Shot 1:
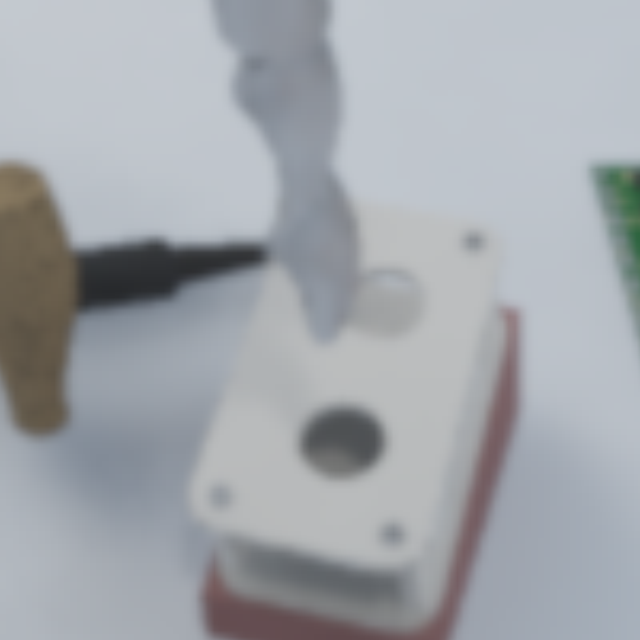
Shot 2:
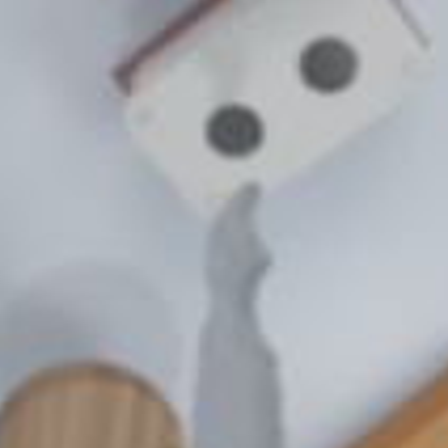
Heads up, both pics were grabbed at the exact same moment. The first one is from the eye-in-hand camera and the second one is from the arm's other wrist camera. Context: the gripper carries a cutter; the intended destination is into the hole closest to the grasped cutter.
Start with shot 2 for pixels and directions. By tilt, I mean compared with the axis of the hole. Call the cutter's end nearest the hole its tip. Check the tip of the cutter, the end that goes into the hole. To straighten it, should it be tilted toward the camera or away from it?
Away from it
